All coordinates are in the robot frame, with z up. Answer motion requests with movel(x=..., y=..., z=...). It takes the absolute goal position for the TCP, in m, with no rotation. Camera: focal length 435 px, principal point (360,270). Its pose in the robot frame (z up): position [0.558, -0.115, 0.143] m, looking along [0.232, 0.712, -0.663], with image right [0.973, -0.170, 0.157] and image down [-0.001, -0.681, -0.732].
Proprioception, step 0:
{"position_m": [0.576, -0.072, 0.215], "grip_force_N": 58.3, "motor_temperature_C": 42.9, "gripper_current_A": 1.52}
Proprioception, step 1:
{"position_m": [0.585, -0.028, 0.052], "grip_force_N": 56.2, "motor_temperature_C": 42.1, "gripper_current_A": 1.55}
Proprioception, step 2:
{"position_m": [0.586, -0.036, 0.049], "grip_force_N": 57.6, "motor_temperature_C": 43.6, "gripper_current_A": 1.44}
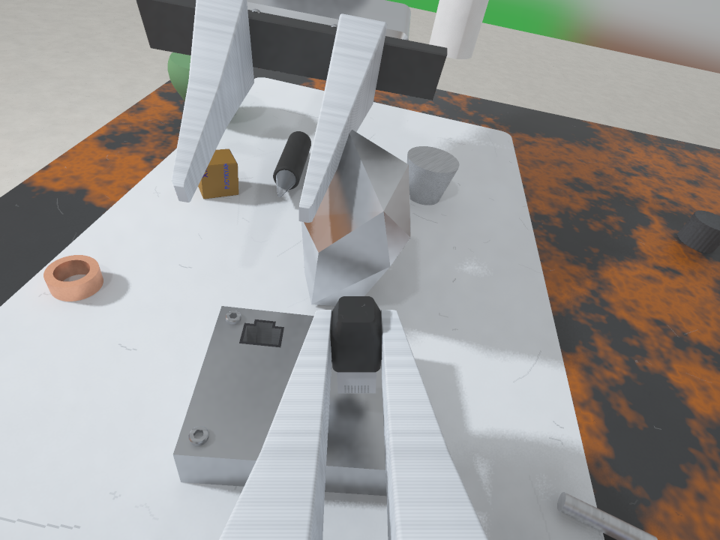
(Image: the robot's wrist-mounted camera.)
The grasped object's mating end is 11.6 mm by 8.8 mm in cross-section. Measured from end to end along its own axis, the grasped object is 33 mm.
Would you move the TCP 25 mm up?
movel(x=0.586, y=-0.036, z=0.074)
